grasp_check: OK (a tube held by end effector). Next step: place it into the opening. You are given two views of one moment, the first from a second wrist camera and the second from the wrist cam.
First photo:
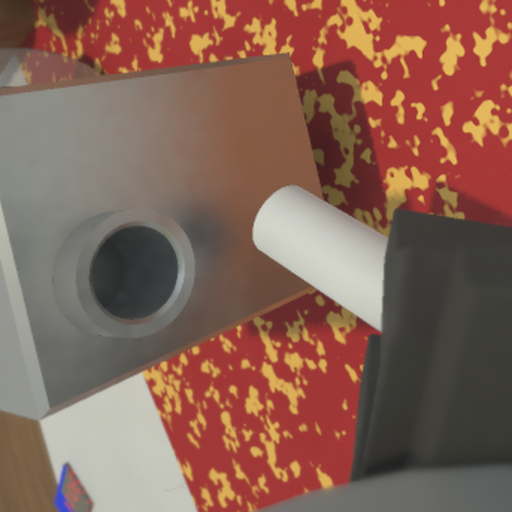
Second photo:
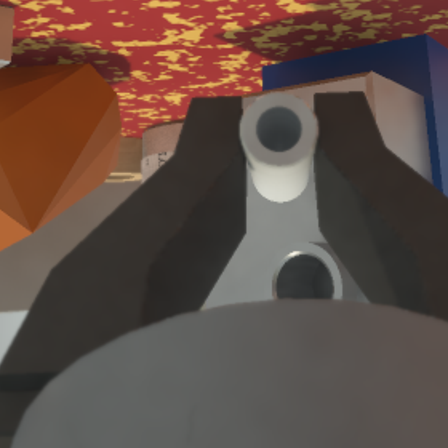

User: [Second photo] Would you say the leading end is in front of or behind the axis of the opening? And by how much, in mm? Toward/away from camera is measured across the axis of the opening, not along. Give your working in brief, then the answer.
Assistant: The second photo: leading end at (280,173), opening at (302,287)
The first photo: leading end at (281,219), opening at (139,271)
Let g be the gap along the axis, d the offset away from the second photo's camera, and s the offset downward in the second photo
s ≈ -26.2 mm
In the second photo it looks 3.1 mm out along the axis: 0.48 g + 0.87 d + 0.13 s = 3.1
In the first photo it looks 24.7 mm out along the axis: 0.47 g - 0.15 d - 0.87 s = 24.7
Solving: g = 5.5 mm, d = 4.5 mm
=> 4.5 mm behind
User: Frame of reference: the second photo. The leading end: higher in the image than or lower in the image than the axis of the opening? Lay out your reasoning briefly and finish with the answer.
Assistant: Leading end at (280,173), opening at (302,287)
Gap along the axis ≈ 5.6 mm
Pushed straight in, it lands at (291,175)
Its miss has a component of 112.1 px toward the top of the picture
Scale that way ≈ 4.28 px/mm
Offset = 112.1 / 4.28 = 26.2 mm
=> Higher
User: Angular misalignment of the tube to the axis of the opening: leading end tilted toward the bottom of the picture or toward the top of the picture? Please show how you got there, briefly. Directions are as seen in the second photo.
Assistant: Leading end at (280,173)
50 mm back along its center line: (279,133)
If it were straight, that would be at (146,149)
The difference has a component of 19.4 px toward the top of the picture
At about 5.5 px/mm, that's 19.4 / 5.5 = 3.5 mm
Its tail end leans asin(3.5 / 50) = 4° that way, so its leading end points toward the bottom of the picture
=> Down
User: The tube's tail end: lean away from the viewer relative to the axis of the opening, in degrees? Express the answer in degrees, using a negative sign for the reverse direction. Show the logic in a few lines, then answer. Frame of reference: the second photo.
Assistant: Leading end at (280,173)
50 mm back along its center line: (279,133)
If it were straight, that would be at (146,149)
The difference has a component of 110.4 px toward the viewer
At about 4.49 px/mm, that's 110.4 / 4.49 = 24.6 mm
Its tail end leans asin(24.6 / 50) = 29° that way, so its leading end points away from the viewer
=> -29
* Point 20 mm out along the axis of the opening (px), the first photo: (208,269)
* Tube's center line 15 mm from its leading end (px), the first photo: (338,254)
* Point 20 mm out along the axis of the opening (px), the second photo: (257,291)
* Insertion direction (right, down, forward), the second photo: [0.49, 0.24, 0.84]
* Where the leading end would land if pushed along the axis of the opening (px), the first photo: (263,221)
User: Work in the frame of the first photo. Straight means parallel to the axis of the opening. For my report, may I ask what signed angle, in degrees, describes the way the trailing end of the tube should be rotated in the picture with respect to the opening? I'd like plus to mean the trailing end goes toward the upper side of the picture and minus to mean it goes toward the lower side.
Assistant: +29°
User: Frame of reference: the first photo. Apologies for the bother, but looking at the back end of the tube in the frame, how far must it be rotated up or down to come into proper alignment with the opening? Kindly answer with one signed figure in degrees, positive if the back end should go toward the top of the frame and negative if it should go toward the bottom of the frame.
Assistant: +29°
